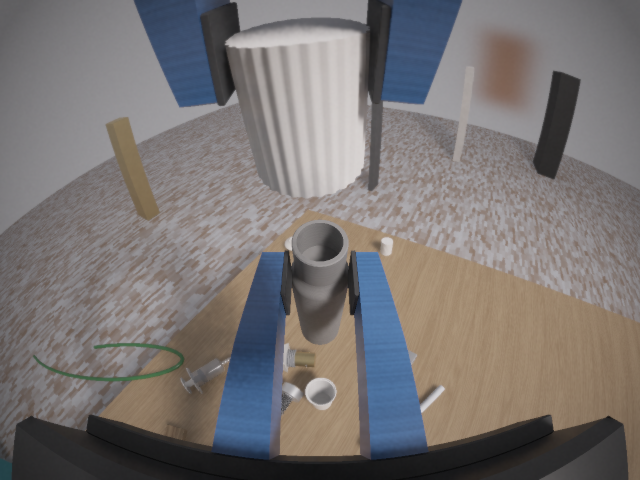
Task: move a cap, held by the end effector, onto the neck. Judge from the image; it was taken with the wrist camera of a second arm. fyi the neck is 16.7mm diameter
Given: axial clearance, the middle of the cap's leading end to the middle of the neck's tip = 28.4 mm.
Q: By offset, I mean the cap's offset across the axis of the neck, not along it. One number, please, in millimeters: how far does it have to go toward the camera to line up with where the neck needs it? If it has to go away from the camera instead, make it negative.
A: +1.6 mm
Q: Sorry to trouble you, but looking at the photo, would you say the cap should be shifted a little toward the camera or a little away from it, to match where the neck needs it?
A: toward
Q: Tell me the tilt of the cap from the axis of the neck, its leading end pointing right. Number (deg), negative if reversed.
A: 3.1
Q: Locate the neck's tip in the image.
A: (320, 241)
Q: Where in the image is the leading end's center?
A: (310, 159)
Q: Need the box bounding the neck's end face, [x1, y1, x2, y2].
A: [291, 219, 348, 266]
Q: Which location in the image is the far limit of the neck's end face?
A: (319, 219)
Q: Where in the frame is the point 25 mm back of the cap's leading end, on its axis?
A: (298, 46)
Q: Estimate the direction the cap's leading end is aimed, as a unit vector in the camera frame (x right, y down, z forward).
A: [0.05, 0.57, 0.82]
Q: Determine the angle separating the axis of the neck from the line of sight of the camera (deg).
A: 34.8°
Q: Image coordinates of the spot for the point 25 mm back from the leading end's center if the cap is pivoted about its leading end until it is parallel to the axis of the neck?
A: (306, 46)
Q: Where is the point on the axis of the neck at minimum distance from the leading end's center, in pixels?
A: (320, 164)
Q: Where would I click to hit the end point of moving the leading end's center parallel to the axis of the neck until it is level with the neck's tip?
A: (312, 236)
